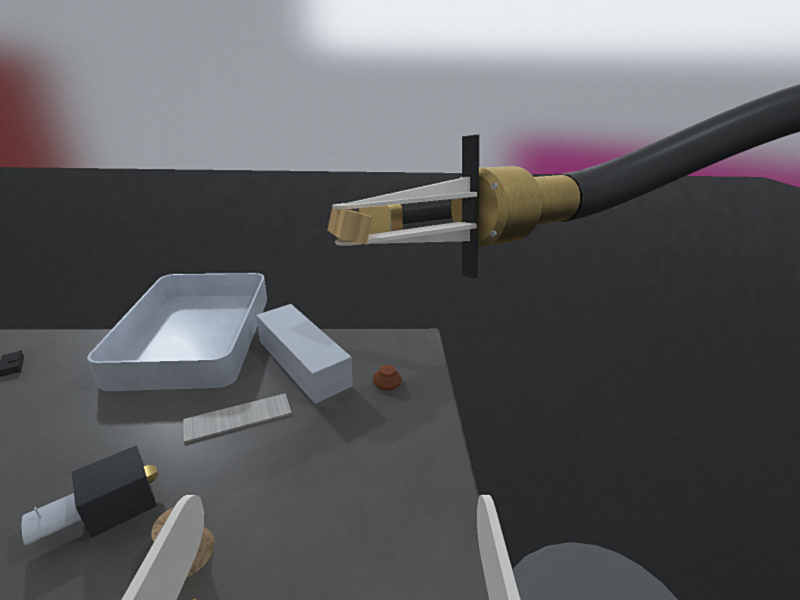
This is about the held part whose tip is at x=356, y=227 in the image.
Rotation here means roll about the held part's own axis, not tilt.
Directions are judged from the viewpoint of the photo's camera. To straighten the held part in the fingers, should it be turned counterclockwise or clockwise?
counterclockwise
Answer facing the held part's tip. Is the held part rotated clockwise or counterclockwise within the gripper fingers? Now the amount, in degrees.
17 degrees clockwise
